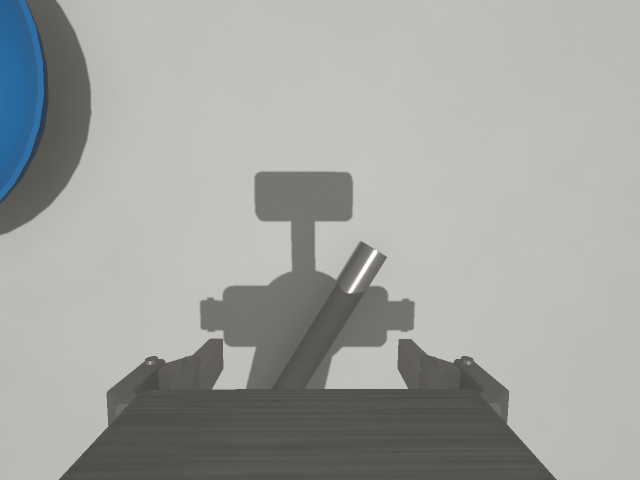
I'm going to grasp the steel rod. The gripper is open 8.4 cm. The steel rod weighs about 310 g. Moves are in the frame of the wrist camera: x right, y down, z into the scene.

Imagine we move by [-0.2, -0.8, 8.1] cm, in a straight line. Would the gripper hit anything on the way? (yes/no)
yes

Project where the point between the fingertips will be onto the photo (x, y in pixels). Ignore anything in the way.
[311, 304]

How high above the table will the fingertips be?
-2.0 cm

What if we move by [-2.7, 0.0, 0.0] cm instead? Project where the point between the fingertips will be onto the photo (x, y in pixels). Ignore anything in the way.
[254, 354]

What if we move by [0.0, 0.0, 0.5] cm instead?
[311, 350]
